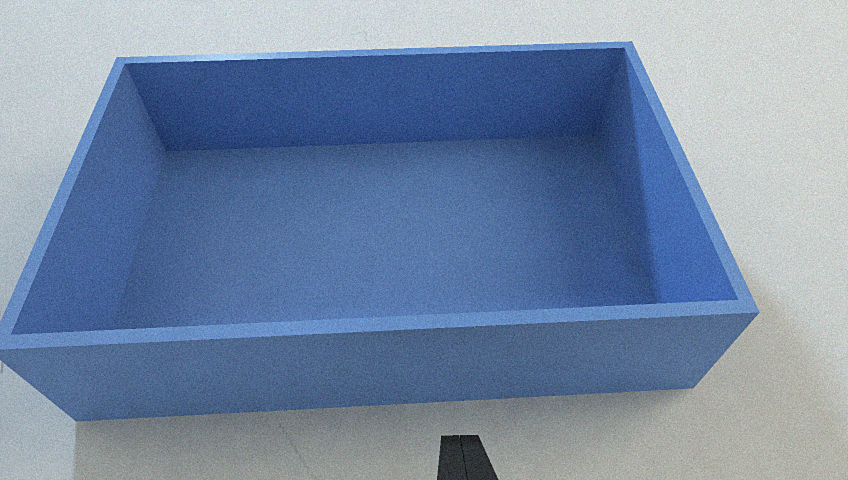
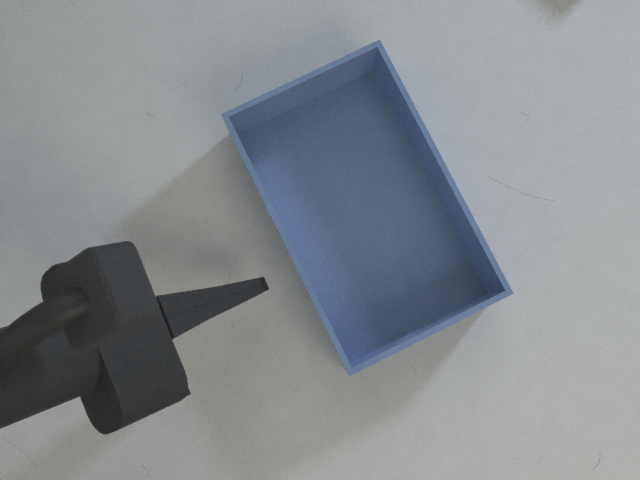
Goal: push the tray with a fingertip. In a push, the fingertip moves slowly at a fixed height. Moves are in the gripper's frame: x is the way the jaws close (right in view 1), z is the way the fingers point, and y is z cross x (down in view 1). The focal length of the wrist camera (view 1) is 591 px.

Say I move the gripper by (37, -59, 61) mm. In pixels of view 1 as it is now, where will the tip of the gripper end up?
(556, 208)

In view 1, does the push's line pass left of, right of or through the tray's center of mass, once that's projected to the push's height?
Right of it

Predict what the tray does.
It slides, and turns counterclockwise by about 30° (seen from above).
